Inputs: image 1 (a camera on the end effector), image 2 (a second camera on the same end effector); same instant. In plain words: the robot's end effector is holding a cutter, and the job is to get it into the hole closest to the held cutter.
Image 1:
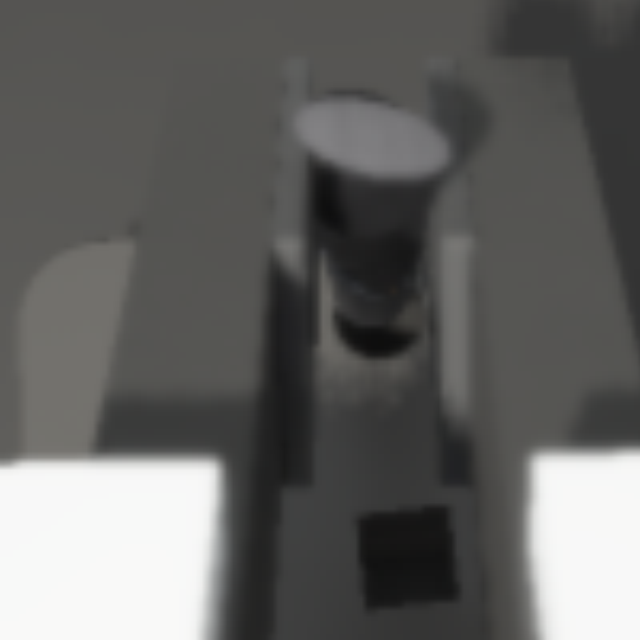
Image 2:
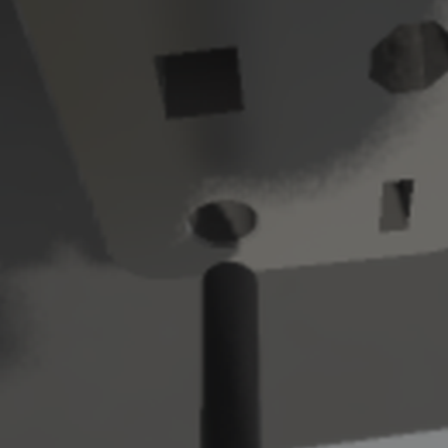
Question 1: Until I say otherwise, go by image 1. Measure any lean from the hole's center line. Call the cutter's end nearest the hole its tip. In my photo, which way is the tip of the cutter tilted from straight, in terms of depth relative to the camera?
Away from the camera

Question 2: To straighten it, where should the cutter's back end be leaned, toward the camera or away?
It should be leaned away from the camera.

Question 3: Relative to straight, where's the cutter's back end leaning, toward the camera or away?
It's leaning toward the camera.
